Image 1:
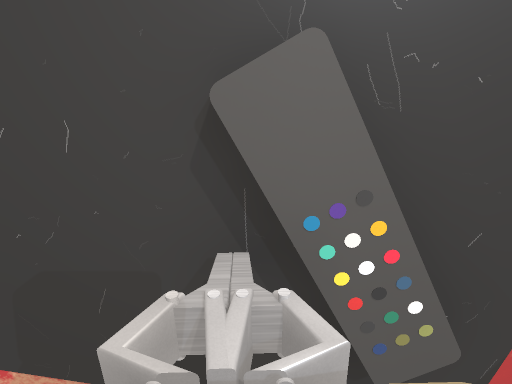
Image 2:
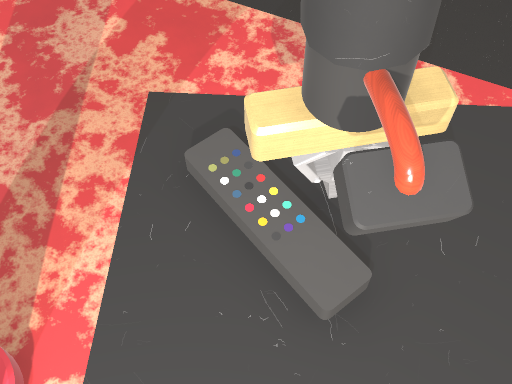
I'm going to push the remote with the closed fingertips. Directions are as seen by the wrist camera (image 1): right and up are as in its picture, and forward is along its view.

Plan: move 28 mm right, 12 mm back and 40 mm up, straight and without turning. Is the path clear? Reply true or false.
false

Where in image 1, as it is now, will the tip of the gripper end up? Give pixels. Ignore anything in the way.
(298, 187)

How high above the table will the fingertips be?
10 mm
